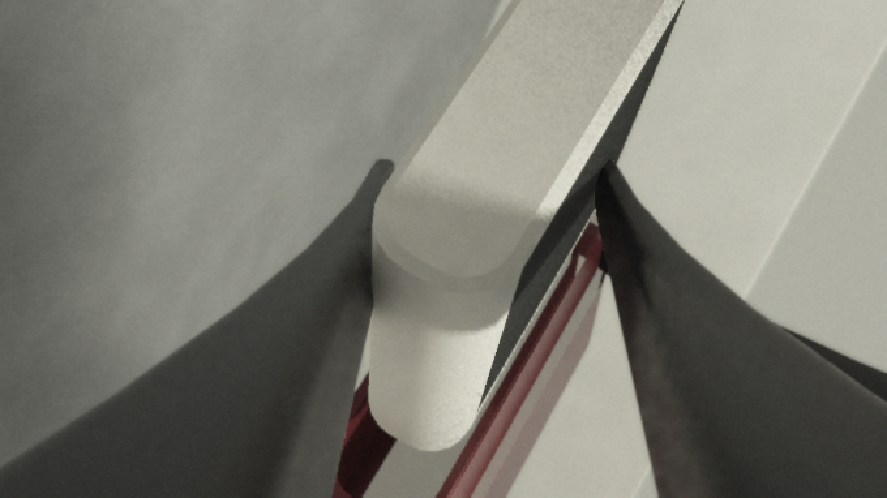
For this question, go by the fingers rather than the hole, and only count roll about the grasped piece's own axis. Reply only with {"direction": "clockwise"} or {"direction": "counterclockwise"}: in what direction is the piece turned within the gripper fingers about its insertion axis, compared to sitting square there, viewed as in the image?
{"direction": "clockwise"}
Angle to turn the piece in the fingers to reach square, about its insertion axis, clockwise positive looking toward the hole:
-29°
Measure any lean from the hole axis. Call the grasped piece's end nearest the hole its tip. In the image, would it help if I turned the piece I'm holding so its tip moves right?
Yes
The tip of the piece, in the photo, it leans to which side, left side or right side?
left
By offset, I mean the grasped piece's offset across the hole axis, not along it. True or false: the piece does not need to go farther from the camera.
True
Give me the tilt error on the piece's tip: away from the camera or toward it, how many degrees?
Away from the camera, 2°
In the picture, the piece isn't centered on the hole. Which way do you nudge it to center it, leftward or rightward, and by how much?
Leftward, 3.9 mm
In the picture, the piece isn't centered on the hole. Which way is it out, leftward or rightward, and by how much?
Rightward, 3.9 mm
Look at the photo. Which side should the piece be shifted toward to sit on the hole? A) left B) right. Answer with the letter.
A
